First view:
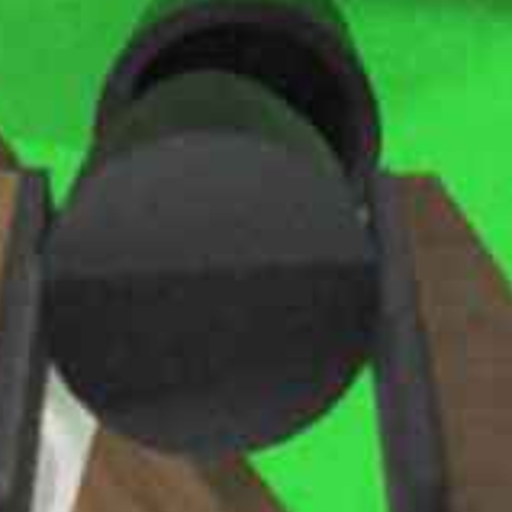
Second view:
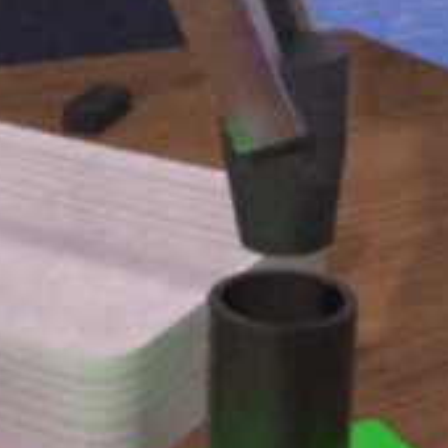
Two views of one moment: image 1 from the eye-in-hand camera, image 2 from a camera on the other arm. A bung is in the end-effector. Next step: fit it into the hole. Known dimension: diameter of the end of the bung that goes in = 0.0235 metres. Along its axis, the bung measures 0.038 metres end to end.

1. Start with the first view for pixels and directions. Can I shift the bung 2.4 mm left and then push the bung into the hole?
No. That move goes the wrong way. Tilt the bung's tail end 3° toward the top of the picture, pivoting on its tip. Move the bung 2.4 mm right. Then push it straight in.
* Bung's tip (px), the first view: (209,165)
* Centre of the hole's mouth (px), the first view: (236,142)
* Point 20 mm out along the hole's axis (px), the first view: (233,184)
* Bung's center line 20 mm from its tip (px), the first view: (209,228)
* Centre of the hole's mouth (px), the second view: (282,297)
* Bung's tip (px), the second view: (286,238)
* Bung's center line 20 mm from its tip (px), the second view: (283,139)
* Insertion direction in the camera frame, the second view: [-0.06, 0.98, 0.17]
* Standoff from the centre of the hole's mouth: 11.4 mm
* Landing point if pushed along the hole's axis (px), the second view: (284,292)
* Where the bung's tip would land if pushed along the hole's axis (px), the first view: (212,142)
